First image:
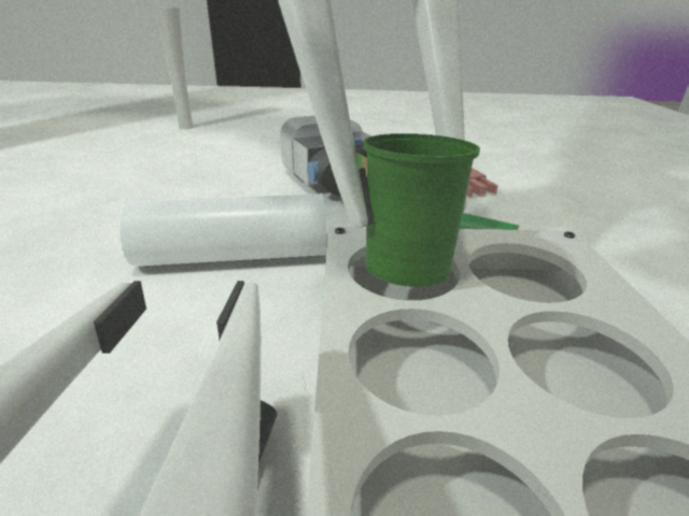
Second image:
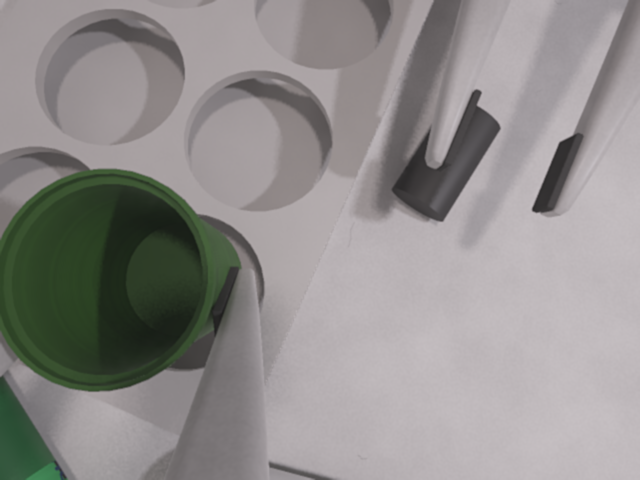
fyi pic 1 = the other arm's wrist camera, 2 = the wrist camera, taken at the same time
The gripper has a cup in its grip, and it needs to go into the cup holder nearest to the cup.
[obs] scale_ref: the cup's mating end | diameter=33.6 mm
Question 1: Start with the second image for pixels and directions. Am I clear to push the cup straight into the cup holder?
Not yet. Tilt the cup's tail end 2.4° right and 3.7° toward the top of the picture, pivoting on its leading end. Then push it straight in.
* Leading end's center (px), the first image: x=407, y=265
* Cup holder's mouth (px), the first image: x=403, y=267
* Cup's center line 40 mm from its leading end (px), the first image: x=418, y=166
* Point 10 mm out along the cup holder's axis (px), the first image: x=405, y=246
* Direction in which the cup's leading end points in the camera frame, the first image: [-0.03, 0.90, 0.43]
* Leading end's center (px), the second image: x=183, y=279
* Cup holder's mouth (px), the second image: x=185, y=290
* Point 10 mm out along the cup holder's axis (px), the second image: x=175, y=288
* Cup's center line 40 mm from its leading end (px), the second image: x=122, y=277
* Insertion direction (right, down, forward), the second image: [-0.04, 0.16, 0.99]
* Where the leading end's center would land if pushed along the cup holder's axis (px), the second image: x=185, y=279
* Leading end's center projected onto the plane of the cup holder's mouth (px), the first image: x=407, y=271
